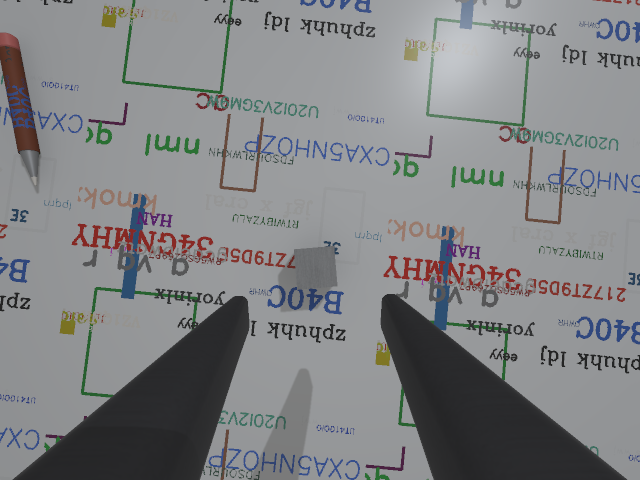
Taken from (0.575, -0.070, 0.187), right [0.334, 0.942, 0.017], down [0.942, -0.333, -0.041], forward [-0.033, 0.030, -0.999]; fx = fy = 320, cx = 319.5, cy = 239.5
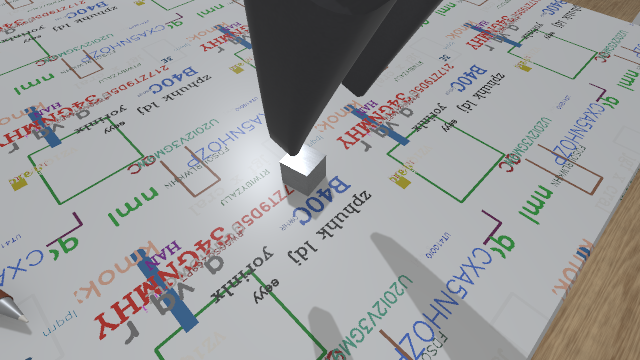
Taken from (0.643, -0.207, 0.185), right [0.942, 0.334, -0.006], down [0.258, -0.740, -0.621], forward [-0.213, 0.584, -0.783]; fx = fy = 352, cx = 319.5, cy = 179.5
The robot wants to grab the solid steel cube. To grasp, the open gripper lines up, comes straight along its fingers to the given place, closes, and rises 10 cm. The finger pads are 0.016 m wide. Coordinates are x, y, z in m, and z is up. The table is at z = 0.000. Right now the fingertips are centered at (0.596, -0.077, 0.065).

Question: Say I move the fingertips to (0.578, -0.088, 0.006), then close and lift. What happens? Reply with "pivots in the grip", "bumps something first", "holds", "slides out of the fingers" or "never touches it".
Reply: bumps something first
